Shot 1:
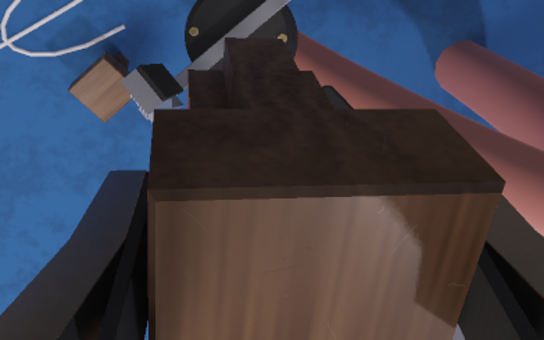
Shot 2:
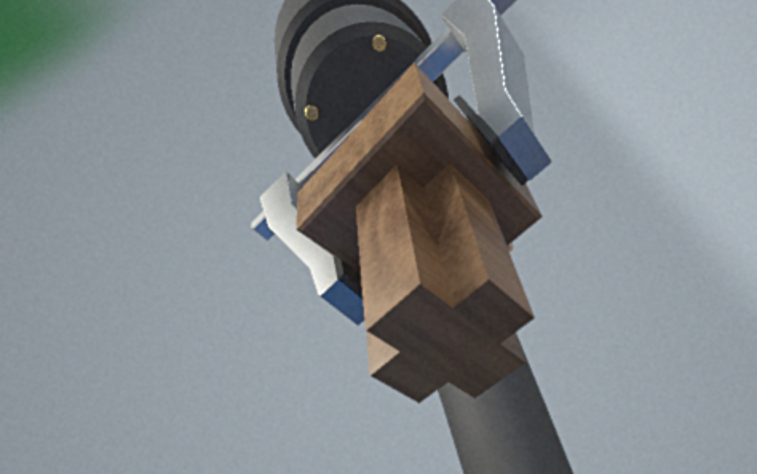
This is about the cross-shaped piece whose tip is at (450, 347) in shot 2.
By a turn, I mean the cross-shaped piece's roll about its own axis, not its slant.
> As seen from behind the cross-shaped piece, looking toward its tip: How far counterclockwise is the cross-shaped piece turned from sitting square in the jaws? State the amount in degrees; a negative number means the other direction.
-6
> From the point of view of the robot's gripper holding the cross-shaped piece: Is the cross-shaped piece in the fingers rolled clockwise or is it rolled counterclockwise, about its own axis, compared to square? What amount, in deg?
6 degrees clockwise
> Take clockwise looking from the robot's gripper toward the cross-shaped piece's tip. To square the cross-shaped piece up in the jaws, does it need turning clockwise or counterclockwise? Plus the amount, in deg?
6 degrees counterclockwise
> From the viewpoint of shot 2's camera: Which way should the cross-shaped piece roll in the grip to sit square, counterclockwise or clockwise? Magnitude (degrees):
6 degrees clockwise
